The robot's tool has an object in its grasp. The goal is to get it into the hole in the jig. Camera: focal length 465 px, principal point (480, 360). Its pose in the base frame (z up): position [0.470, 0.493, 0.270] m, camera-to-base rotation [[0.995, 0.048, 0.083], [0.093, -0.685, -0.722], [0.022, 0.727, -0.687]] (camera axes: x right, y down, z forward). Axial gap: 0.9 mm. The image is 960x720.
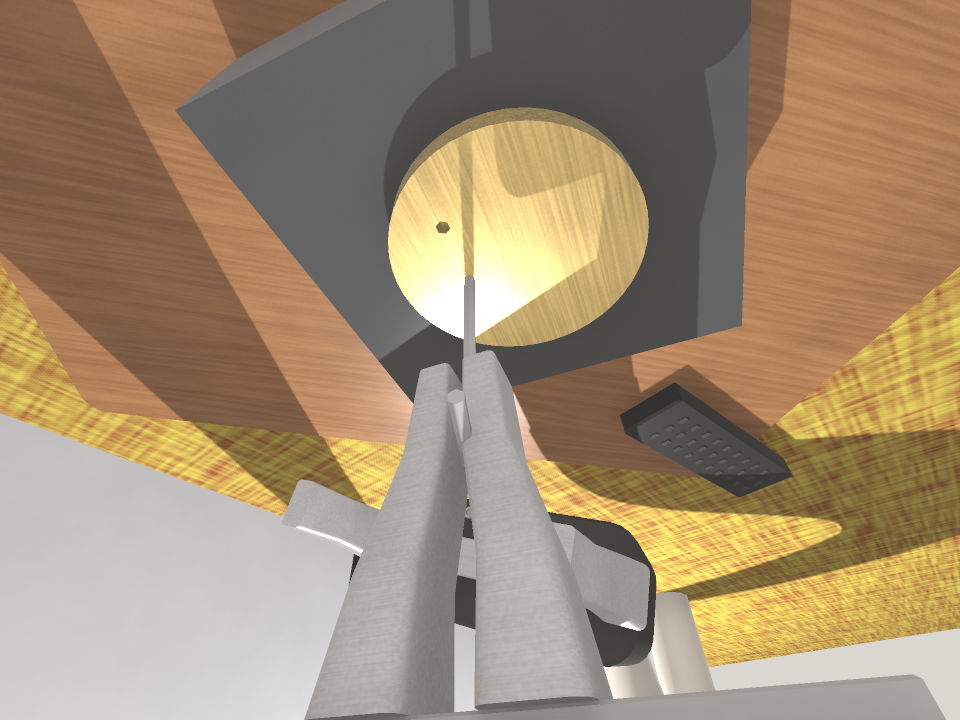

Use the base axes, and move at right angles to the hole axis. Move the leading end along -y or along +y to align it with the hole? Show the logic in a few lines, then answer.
Move right ≈ -8.1 mm, along [1.00, 0.04, 0.00]
Move to the far side ≈ -16.6 mm, along [0.04, -1.00, 0.00]
y: -8.1 × 0.04 + -16.6 × -1.0 = 16.3 mm
=> +y
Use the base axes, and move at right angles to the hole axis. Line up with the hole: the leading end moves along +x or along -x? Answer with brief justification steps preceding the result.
Move right ≈ -8.1 mm, along [1.00, 0.04, 0.00]
Move to the far side ≈ -16.6 mm, along [0.04, -1.00, 0.00]
x: -8.1 × 1.0 + -16.6 × 0.04 = -8.8 mm
=> -x
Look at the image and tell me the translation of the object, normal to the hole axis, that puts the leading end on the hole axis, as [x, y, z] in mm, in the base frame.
[-8.7, 16.3, 0.0]
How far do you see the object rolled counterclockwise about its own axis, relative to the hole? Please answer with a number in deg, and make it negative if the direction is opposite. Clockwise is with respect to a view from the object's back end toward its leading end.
-16
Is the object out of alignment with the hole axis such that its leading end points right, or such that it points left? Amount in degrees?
0°
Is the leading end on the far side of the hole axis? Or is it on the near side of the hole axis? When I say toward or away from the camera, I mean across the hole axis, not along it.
Far side
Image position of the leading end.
(469, 278)
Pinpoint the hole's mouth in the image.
(442, 227)
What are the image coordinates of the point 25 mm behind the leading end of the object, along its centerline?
(469, 336)
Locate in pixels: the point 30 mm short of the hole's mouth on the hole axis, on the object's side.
(438, 295)
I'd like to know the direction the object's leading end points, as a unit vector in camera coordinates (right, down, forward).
[-0.02, -0.73, 0.68]
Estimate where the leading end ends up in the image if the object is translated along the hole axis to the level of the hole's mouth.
(469, 277)
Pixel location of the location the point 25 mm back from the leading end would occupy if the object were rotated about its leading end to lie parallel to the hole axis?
(470, 335)
